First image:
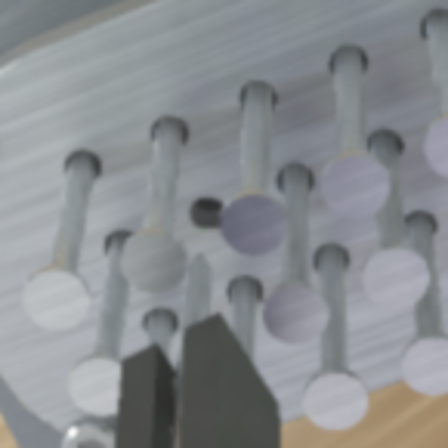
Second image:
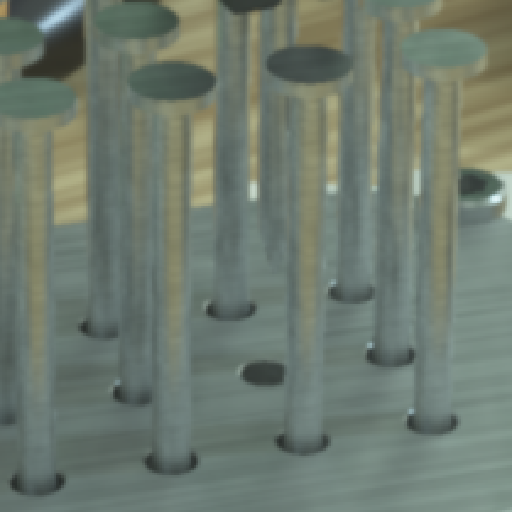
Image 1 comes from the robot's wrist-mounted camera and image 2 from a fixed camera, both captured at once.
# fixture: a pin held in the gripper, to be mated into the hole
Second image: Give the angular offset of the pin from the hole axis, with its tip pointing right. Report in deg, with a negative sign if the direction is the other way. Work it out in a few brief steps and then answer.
Tip at (274, 272)
10 mm back along its center line: (276, 140)
If it were straight, that would be at (276, 140)
The difference has a component of 0.0 px left
At about 15.14 px/mm, that's 0.0 / 15.14 = 0.0 mm
Its back end leans asin(0.0 / 10) = 0° that way
Final answer: 0

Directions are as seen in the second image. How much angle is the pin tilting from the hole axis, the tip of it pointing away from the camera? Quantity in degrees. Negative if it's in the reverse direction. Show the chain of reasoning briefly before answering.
Tip at (274, 272)
10 mm back along its center line: (276, 140)
If it were straight, that would be at (276, 140)
The difference has a component of 0.0 px away from the camera
At about 7.05 px/mm, that's 0.0 / 7.05 = 0.0 mm
Its back end leans asin(0.0 / 10) = 0° that way
Final answer: 0

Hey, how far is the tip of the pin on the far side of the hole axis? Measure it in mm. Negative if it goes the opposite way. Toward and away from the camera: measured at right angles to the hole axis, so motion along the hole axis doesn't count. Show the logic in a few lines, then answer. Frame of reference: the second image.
The second image: tip at (274, 272), hole at (265, 371)
The first image: tip at (200, 254), hole at (208, 214)
Let g be the gap along the axis, d the offset away from the second image's camera, and s the offset to the right in the second image
s ≈ 0.5 mm
In the second image it looks 6.6 mm out along the axis: 0.86 g + 0.52 d = 6.6
In the first image it looks 3.7 mm out along the axis: 0.42 g + 0.89 d + 0.17 s = 3.7
Solving: g = 7.3 mm, d = 0.6 mm
Final answer: 0.6

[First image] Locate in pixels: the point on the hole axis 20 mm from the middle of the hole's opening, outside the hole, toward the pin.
(200, 310)

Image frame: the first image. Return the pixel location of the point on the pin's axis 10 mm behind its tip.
(196, 303)

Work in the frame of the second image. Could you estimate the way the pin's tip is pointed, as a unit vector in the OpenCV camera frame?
[-0.03, 0.92, 0.39]

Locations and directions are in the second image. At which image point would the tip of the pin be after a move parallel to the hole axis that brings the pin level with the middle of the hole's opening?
(273, 367)

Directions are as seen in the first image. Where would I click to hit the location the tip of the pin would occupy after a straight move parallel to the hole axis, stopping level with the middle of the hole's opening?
(203, 220)
